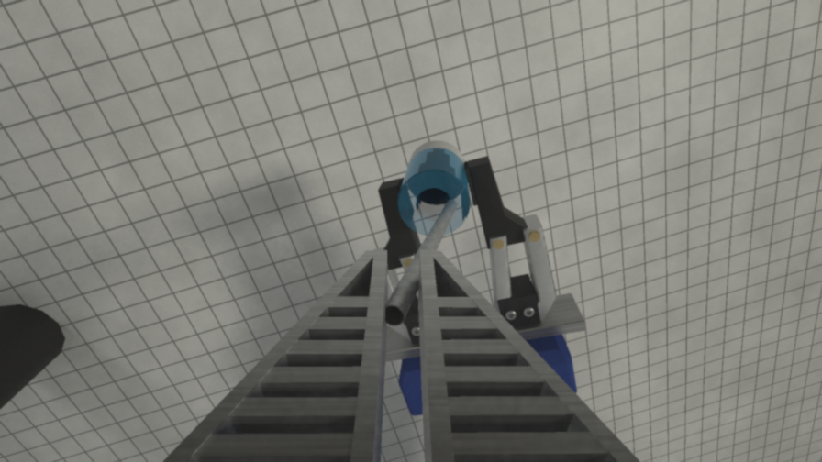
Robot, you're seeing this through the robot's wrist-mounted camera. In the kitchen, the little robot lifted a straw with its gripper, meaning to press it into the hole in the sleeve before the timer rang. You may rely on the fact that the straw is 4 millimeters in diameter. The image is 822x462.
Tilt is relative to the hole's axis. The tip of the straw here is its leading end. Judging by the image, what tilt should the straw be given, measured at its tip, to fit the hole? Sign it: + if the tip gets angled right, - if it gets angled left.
-8°

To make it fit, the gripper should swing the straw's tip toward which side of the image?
Left

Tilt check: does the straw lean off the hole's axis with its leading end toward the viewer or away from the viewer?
away

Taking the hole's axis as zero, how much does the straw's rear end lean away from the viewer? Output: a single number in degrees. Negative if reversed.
-9

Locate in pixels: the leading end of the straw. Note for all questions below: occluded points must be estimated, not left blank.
(451, 204)

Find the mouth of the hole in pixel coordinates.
(433, 204)

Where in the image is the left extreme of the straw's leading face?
(446, 204)

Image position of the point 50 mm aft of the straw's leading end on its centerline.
(426, 251)

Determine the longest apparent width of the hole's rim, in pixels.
36 px

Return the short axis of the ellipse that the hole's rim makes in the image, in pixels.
33 px

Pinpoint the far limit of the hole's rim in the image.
(433, 221)

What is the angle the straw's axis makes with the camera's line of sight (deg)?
15°

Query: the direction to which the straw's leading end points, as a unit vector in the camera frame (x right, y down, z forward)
[0.22, -0.29, 0.93]

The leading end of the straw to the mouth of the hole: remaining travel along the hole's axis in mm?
1.5 mm

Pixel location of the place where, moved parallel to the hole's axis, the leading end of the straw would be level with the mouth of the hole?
(451, 203)

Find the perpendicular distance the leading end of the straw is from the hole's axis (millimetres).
6.7 mm
